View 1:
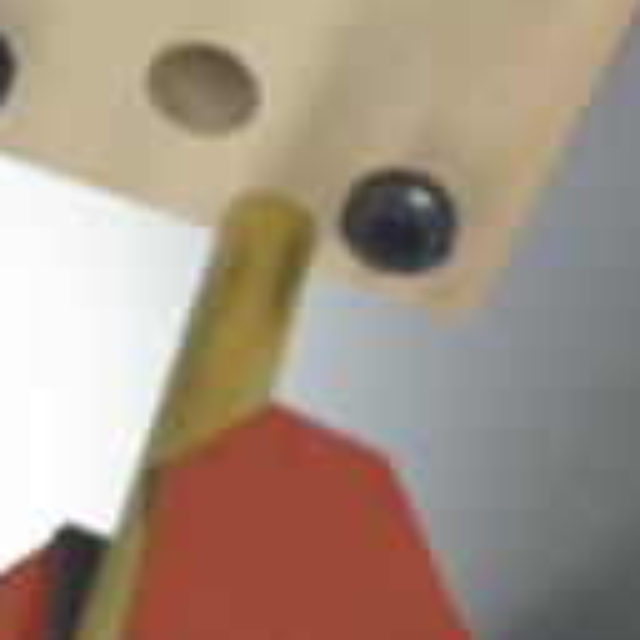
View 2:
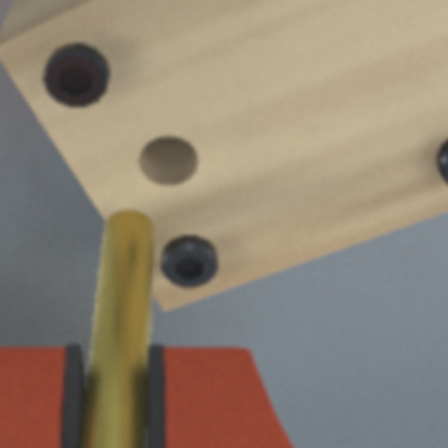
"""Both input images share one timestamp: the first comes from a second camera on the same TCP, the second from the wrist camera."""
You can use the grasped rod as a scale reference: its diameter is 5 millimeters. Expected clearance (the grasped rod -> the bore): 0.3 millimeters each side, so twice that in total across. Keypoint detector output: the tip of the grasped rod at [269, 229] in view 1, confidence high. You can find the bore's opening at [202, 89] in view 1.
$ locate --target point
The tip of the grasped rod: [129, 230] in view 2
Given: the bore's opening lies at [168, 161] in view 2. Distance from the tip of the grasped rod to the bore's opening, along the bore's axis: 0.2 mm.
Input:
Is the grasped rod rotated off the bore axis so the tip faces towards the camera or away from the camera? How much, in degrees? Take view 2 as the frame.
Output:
0°
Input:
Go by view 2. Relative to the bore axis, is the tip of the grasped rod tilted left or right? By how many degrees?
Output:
0°
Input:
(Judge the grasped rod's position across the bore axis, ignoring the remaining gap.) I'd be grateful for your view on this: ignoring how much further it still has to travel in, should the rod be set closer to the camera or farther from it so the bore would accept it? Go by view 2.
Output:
closer
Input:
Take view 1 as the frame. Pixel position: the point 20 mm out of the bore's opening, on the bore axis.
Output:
[83, 392]
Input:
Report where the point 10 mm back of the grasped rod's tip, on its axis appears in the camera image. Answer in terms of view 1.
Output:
[225, 369]
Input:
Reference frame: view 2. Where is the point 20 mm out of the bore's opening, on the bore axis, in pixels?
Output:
[166, 301]
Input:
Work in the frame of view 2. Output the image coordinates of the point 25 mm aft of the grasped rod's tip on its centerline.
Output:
[114, 421]
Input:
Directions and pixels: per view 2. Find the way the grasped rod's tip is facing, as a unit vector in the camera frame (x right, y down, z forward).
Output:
[0.04, -0.68, 0.73]
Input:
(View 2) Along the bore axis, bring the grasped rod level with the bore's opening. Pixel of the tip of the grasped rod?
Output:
[129, 229]
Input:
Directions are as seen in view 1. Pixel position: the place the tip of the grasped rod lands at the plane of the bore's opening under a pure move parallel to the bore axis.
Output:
[270, 227]
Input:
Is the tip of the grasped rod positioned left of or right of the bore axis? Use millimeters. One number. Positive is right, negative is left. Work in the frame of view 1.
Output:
5.4
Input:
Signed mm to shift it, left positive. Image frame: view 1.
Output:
5.4 mm
